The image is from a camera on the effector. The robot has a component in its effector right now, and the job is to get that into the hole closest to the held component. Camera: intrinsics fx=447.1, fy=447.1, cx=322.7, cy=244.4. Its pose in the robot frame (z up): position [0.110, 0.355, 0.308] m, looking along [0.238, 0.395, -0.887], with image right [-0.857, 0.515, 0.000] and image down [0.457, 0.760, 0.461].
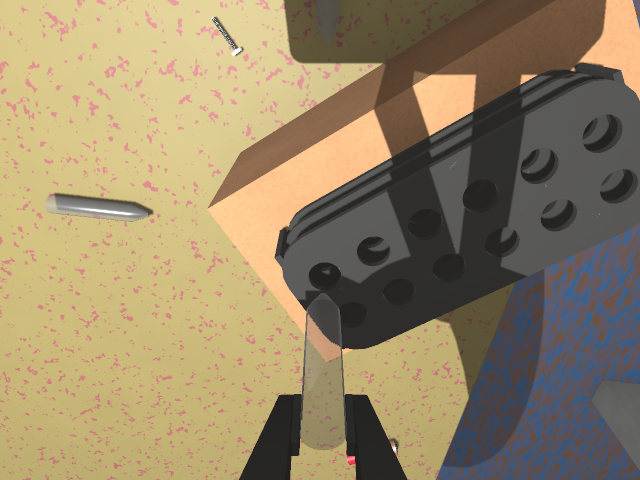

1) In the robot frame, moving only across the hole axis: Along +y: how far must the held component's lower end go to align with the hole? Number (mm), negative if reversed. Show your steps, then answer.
Move right ≈ 0.8 mm, along [-0.86, 0.51, 0.00]
Move to the far side ≈ -2.5 mm, along [0.51, 0.86, 0.00]
y: 0.8 × 0.51 + -2.5 × 0.86 = -1.7 mm
=> -1.7
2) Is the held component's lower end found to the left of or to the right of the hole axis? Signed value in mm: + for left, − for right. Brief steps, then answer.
Tip at (323, 296), hole at (324, 276)
Gap along the axis ≈ 11.9 mm
Pushed straight in, it lands at (323, 281)
Its miss has a component of 1.8 px left
Scale that way ≈ 2.23 px/mm
Offset = 1.8 / 2.23 = 0.8 mm
=> 0.8
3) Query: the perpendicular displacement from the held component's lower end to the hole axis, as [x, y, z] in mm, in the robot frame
[-2.0, -1.7, 0.0]
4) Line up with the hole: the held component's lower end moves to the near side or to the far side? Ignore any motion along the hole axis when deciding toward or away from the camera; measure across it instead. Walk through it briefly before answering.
Tip at (323, 296), hole at (324, 276)
Gap along the axis ≈ 11.9 mm
Pushed straight in, it lands at (323, 281)
Its miss has a component of 4.8 px to the far side
Scale that way ≈ 1.9 px/mm
Offset = 4.8 / 1.9 = 2.5 mm
=> near side
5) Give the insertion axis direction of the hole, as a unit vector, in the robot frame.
[0.00, 0.00, -1.00]
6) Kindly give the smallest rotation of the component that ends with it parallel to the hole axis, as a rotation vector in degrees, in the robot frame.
[0, 0, 0]
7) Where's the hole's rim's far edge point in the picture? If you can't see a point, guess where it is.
(324, 290)
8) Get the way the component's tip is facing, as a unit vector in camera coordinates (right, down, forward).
[0.00, -0.46, 0.89]
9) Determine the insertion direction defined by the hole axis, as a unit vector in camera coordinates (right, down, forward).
[0.00, -0.46, 0.89]
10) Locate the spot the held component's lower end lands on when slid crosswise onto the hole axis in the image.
(325, 291)
